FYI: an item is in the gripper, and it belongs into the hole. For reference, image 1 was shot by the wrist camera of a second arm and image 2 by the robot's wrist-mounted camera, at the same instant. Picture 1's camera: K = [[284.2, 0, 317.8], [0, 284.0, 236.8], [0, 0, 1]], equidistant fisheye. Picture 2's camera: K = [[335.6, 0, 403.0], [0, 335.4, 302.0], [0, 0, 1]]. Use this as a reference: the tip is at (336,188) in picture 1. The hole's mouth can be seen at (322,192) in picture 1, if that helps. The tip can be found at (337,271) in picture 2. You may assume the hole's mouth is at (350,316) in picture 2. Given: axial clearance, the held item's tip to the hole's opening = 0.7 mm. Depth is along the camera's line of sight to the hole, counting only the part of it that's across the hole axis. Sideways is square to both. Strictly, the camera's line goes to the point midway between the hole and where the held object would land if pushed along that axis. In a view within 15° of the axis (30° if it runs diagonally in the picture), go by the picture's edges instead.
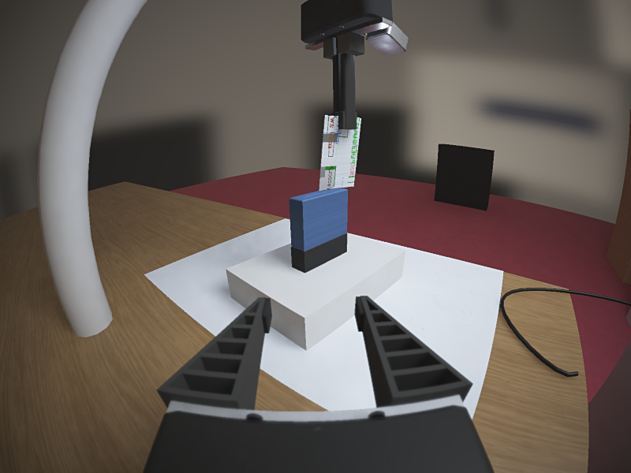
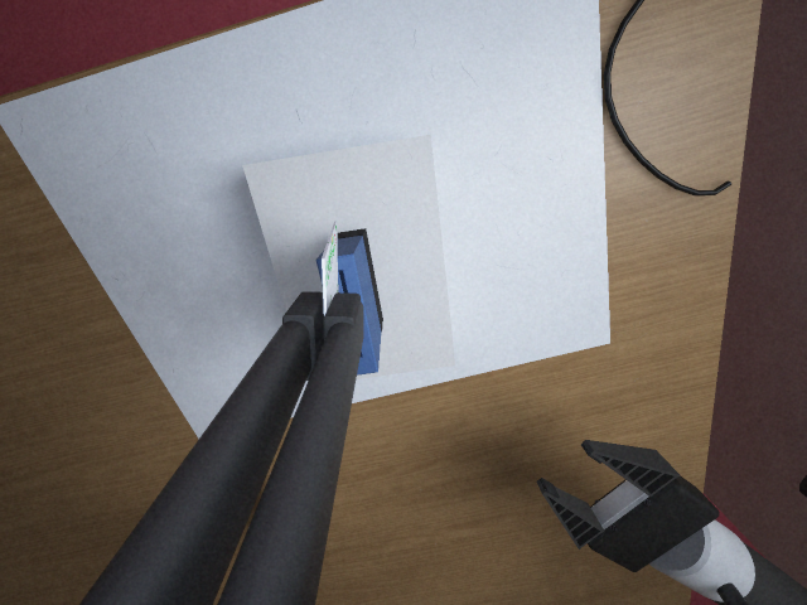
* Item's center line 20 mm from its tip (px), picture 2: (335,282)
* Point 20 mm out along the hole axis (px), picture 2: (346,332)
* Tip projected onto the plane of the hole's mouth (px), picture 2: (337,271)
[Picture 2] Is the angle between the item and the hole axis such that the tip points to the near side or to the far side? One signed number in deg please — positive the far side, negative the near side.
4
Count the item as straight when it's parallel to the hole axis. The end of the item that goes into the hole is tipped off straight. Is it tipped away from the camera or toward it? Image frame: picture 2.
away
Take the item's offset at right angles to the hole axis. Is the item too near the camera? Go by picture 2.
Yes
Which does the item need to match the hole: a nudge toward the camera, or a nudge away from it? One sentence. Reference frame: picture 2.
It needs a nudge away from the camera.
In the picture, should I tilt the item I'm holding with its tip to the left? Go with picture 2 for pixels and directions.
No
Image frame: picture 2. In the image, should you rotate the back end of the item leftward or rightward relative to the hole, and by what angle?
Leftward, 6°
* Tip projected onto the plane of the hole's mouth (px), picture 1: (336,188)
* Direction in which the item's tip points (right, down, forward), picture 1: [-0.07, 0.89, 0.44]
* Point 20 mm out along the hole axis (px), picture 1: (322,175)
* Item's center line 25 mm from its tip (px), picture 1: (338,168)
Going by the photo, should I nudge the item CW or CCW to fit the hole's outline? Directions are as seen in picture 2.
Nudge it 11° CCW.
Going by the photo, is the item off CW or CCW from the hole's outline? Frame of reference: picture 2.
It's off 11° CW.
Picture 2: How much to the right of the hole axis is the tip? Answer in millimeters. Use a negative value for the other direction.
-16.2
